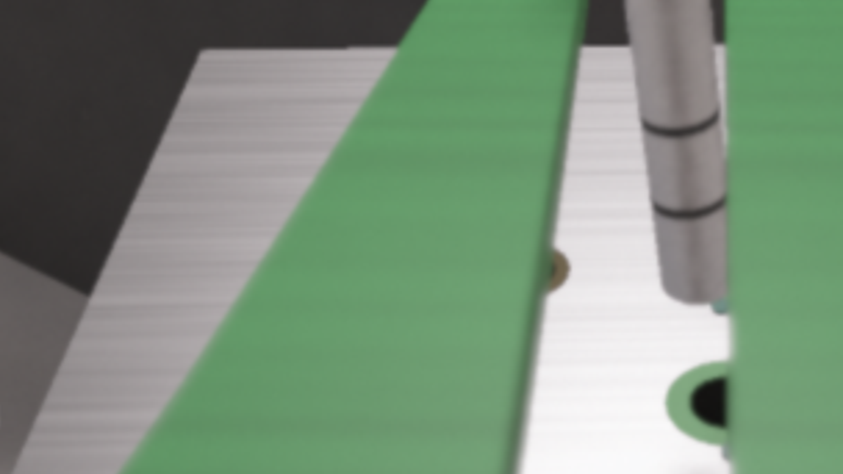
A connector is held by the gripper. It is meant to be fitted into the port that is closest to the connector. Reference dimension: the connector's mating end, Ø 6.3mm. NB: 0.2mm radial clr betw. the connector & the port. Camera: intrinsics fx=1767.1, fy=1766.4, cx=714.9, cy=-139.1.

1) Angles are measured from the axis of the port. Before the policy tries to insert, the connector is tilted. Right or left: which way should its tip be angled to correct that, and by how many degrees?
Left, 5.9 degrees

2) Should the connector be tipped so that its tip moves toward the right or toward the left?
Its tip should move toward the left.
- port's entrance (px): (728, 402)
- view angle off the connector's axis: 53.1°
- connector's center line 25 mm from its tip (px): (669, 20)
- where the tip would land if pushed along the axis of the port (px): (698, 402)

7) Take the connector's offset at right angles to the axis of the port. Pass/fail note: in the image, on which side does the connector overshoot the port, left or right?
Left

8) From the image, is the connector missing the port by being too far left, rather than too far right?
Yes
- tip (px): (700, 289)
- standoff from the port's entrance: 11.6 mm
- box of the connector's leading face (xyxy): [673, 272, 727, 306]
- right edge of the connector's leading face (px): (727, 287)
